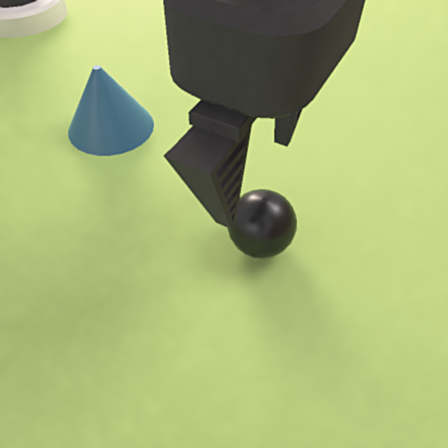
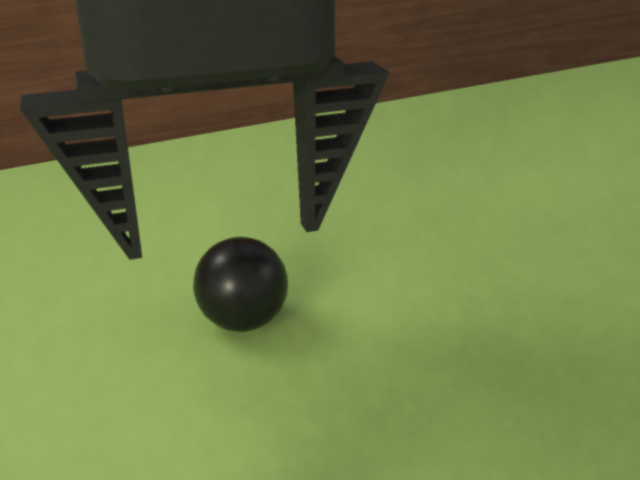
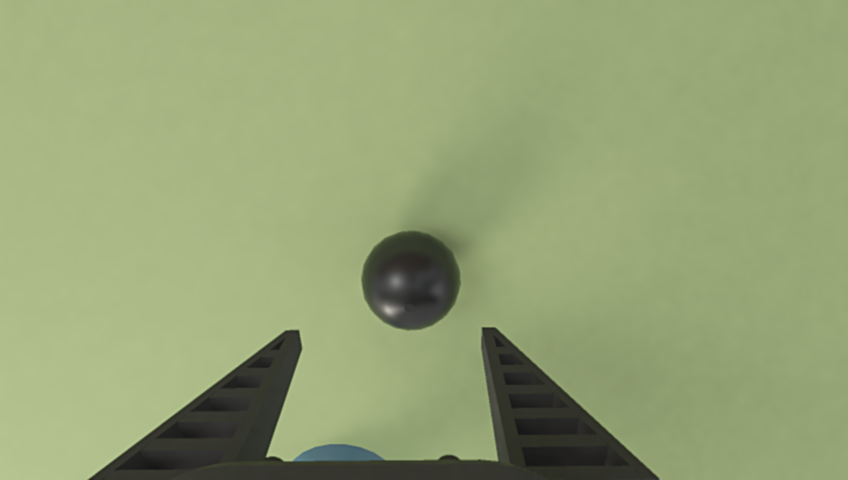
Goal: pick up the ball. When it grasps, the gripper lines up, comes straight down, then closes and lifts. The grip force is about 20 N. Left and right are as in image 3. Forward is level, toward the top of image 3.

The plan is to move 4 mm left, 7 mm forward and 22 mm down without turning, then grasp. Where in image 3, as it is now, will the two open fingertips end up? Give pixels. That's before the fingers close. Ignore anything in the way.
(303, 289) and (466, 286)

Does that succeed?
Yes

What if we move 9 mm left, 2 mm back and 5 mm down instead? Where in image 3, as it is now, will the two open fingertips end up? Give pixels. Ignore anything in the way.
(280, 335) and (453, 332)

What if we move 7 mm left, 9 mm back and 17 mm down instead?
(296, 330) and (456, 328)

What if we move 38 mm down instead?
(323, 282) and (471, 280)
